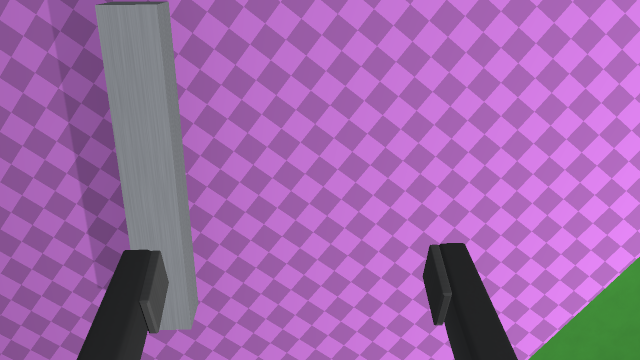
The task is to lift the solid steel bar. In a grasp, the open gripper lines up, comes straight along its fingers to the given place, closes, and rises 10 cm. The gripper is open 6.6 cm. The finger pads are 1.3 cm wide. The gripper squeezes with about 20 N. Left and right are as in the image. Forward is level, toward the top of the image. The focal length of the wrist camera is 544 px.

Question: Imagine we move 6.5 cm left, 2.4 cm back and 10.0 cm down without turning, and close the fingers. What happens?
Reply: It's held firmly, and lifts cleanly.

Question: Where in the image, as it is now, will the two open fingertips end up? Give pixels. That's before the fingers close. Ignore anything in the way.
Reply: [69, 201] and [222, 198]

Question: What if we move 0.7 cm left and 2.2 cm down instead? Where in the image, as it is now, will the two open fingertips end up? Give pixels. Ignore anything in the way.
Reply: [156, 228] and [384, 223]

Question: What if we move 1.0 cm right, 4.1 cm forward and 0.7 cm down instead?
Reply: [196, 98] and [471, 95]

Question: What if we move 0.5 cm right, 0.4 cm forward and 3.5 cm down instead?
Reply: [206, 197] and [418, 193]
